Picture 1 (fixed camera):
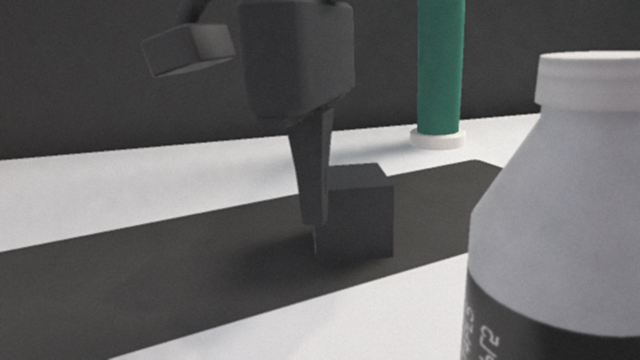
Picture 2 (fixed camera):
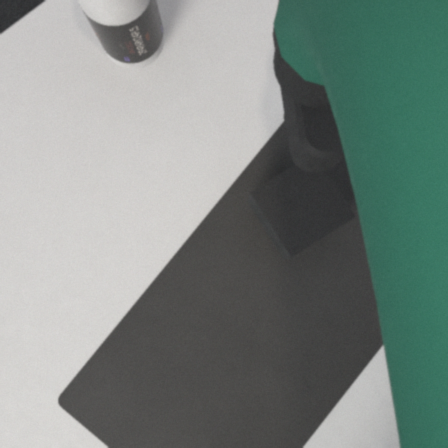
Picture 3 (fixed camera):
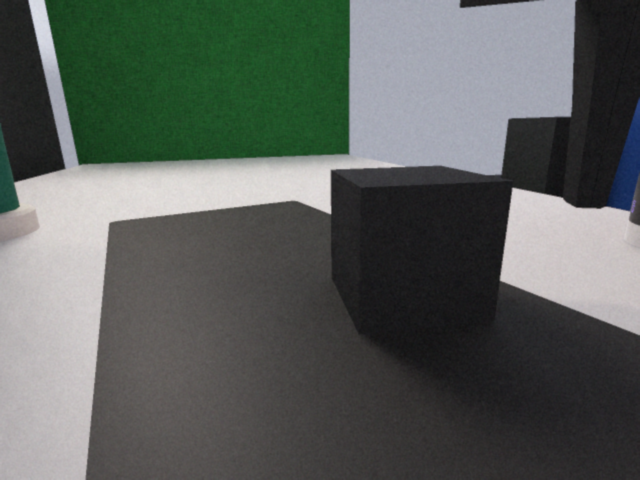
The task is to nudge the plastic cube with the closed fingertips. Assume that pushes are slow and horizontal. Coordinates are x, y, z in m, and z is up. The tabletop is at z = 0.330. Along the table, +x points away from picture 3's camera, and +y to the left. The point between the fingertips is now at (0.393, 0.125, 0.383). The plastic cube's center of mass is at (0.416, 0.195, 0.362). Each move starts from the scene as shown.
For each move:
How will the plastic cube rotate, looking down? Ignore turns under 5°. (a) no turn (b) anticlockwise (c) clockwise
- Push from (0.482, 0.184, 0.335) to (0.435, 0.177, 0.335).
c
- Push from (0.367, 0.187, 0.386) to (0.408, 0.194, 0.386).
a
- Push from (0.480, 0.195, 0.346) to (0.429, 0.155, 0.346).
c
